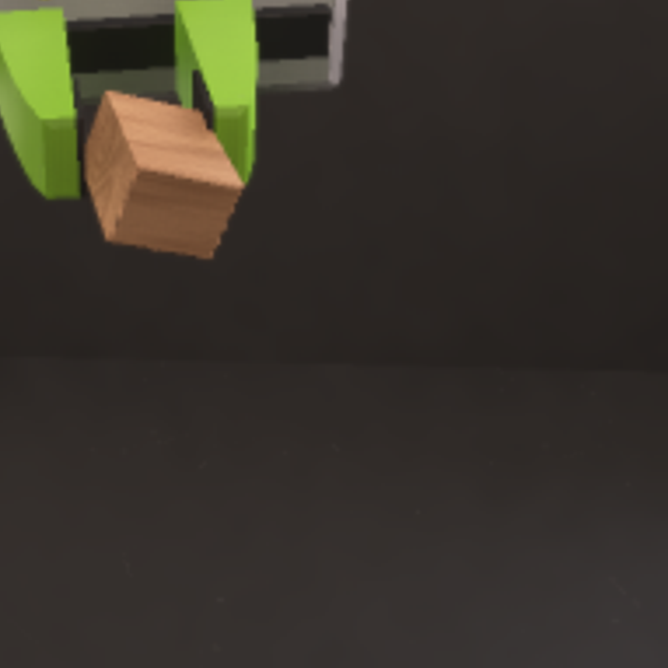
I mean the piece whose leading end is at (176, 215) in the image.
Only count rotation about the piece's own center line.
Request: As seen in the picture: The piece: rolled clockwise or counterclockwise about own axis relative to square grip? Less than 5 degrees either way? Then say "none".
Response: Clockwise
